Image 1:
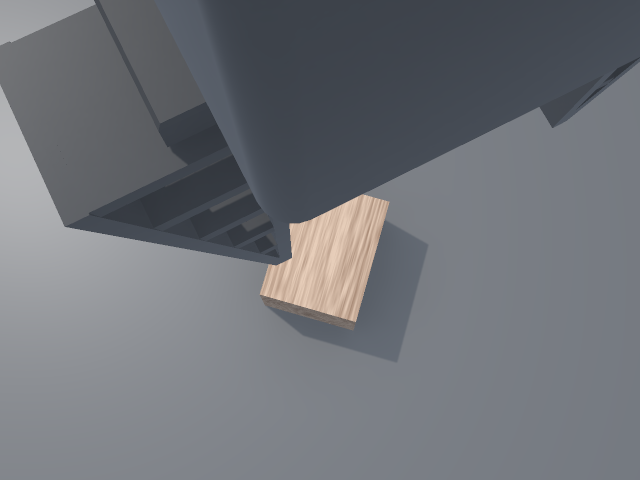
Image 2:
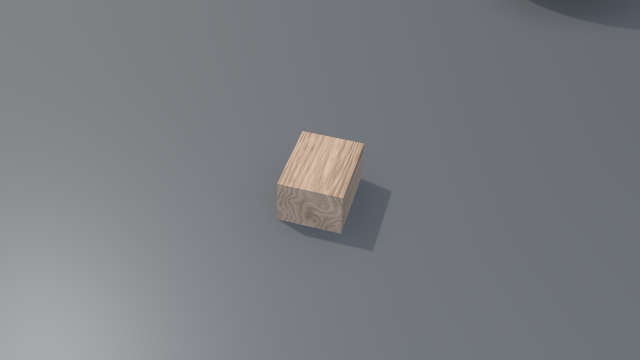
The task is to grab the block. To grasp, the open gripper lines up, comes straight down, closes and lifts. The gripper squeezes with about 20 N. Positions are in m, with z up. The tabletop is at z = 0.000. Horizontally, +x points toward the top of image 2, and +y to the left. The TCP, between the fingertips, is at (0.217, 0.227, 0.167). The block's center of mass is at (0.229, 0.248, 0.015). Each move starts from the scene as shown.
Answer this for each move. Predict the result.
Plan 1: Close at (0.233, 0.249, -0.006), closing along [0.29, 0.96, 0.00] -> A finger hits the table on the way in.
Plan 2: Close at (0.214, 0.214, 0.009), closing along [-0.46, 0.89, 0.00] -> A finger hits the block on the way in.
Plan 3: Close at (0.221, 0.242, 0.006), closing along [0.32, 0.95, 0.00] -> It's held firmly, and lifts cleanly.
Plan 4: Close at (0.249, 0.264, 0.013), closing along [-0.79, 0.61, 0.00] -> It slips out as the fingers close.
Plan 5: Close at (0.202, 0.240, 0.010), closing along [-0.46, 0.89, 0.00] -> It slips out as the fingers close.
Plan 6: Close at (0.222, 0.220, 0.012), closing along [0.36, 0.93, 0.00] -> A finger hits the block on the way in.
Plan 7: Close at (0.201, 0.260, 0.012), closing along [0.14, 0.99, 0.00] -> It slips out as the fingers close.
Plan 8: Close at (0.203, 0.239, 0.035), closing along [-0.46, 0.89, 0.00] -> The fingers miss it, and close on air.
